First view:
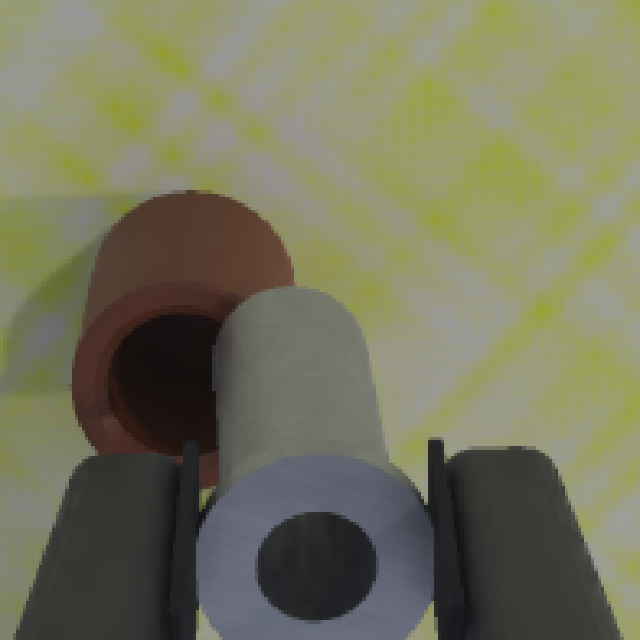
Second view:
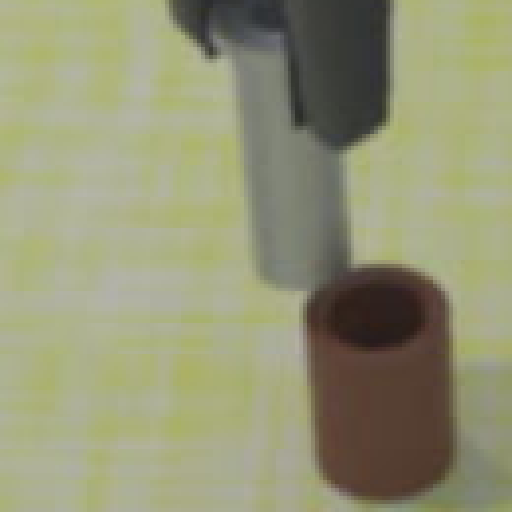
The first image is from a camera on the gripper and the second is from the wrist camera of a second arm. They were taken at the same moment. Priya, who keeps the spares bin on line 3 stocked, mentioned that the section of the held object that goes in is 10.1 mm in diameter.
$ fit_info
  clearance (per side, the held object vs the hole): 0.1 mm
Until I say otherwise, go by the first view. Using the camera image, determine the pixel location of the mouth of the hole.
(182, 389)

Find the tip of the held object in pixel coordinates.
(290, 359)

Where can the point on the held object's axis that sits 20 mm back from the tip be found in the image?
(306, 486)

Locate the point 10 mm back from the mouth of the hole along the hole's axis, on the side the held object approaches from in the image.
(177, 446)

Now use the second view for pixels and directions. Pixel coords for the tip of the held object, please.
(302, 260)

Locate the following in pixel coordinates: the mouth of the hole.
(376, 309)

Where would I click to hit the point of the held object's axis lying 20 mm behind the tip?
(288, 101)

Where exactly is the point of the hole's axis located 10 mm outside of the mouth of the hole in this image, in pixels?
(371, 236)

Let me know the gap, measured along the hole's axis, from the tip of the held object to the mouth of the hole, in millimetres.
3.9

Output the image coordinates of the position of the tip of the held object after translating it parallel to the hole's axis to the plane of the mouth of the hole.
(305, 288)

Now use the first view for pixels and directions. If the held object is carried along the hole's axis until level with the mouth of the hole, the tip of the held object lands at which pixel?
(290, 338)

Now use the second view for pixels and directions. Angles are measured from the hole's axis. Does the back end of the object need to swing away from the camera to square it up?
No

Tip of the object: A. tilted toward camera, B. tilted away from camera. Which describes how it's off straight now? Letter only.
A

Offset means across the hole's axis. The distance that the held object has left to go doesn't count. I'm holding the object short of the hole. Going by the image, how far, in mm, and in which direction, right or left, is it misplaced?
7.1 mm, left

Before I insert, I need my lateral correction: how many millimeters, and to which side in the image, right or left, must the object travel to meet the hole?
7.1 mm, right

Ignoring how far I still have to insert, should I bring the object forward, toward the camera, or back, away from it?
I should bring it forward.

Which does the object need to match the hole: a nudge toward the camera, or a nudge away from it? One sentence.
It needs a nudge toward the camera.
